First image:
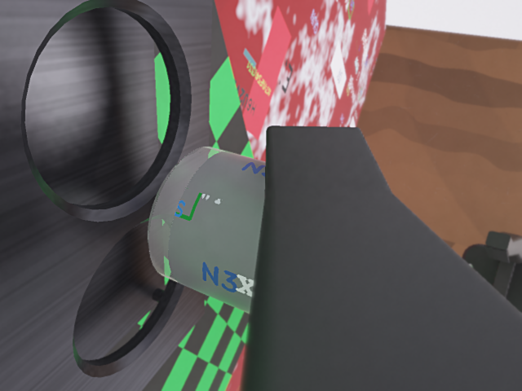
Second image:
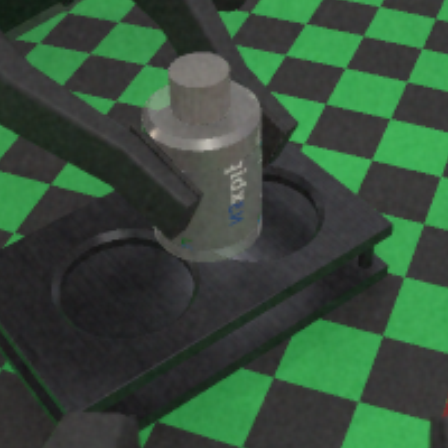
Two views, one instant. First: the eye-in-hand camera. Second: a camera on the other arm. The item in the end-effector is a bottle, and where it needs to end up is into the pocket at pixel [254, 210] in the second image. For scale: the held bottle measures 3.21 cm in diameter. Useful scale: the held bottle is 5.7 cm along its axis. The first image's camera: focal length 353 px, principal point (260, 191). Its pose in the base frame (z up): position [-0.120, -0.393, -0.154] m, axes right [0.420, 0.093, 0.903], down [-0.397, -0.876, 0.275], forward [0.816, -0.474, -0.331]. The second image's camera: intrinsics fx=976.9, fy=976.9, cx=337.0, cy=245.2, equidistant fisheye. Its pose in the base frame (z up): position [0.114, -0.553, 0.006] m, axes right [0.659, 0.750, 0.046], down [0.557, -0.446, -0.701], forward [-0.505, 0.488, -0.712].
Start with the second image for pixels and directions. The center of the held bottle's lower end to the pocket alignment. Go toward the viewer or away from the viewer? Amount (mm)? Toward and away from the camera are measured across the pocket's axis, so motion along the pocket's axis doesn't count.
17.3 mm away
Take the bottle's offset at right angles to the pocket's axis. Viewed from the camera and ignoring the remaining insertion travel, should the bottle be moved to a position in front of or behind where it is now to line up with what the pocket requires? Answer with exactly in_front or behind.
behind
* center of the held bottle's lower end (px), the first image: (187, 209)
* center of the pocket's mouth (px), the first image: (129, 118)
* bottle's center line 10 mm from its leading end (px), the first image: (223, 222)
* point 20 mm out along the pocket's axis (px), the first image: (211, 140)
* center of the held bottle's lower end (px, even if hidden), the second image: (208, 227)
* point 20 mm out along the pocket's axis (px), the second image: (253, 162)
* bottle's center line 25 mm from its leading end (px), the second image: (204, 163)
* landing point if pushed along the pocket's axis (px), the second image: (209, 251)
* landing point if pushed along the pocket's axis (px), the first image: (153, 197)
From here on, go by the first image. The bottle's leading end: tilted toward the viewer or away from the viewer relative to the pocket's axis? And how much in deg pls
0 degrees
